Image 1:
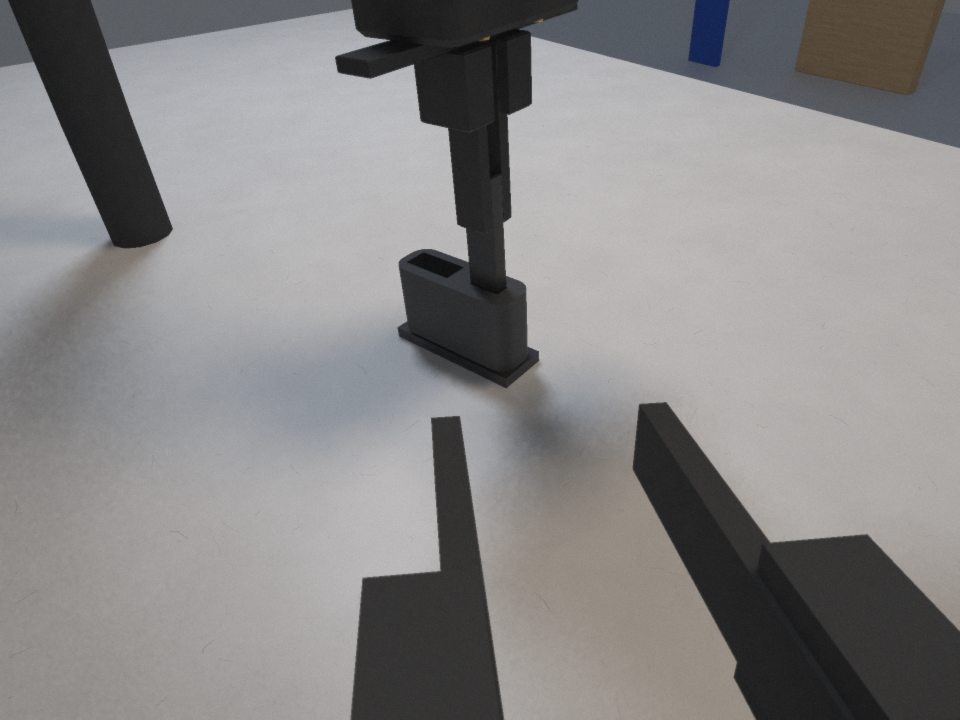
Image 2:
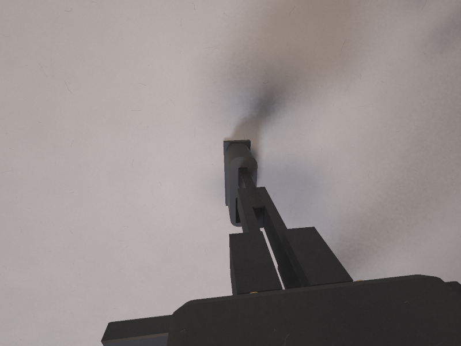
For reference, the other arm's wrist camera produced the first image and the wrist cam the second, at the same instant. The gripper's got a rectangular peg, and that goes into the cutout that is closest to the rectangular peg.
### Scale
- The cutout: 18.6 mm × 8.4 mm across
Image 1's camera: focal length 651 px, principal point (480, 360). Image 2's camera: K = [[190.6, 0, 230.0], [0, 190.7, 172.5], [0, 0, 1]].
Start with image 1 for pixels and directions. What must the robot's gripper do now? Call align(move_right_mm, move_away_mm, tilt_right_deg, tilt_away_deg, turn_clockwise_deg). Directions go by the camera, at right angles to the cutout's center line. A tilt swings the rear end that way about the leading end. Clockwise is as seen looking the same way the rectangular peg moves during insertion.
align(0.0, 0.0, 0, 0, 0)
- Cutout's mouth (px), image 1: (488, 285)
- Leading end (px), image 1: (488, 284)
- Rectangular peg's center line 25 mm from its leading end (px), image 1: (485, 242)
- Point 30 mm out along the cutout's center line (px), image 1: (485, 233)
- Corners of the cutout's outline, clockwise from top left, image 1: (469, 283), (480, 276), (507, 286), (497, 294)
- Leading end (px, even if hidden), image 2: (242, 176)
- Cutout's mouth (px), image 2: (242, 176)
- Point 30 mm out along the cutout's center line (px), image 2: (248, 193)
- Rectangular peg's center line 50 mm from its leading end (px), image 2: (254, 207)
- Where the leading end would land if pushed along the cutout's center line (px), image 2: (242, 176)
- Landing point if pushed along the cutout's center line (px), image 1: (488, 285)
